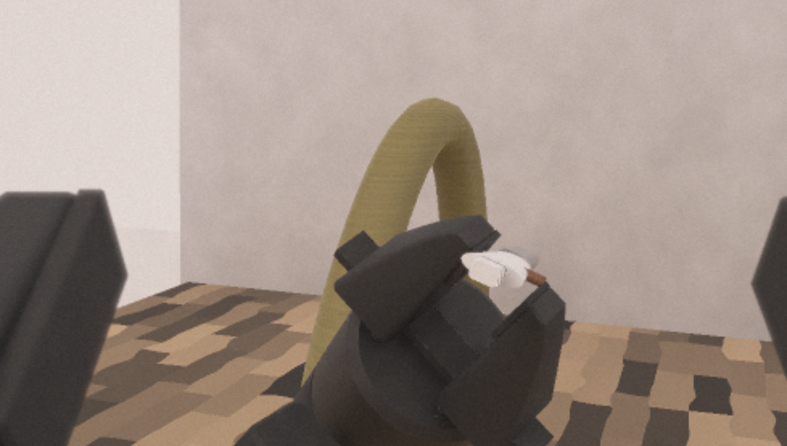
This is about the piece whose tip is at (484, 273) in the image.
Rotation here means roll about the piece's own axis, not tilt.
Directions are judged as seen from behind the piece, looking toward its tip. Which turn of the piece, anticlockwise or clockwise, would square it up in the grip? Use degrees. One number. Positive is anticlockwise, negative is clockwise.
23

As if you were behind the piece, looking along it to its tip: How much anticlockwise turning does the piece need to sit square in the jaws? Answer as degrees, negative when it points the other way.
23

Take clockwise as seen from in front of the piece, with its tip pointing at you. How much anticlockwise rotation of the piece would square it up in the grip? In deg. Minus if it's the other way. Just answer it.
-23

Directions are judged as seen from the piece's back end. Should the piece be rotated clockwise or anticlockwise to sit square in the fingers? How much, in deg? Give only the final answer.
anticlockwise, 23°
